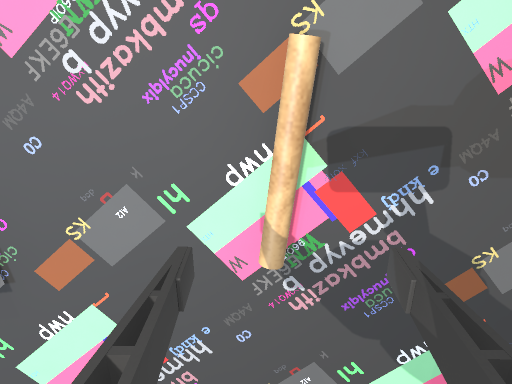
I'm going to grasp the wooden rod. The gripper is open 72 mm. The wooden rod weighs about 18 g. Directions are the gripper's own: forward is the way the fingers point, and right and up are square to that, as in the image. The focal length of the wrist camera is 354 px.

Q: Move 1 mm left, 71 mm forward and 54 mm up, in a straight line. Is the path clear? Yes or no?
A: Yes
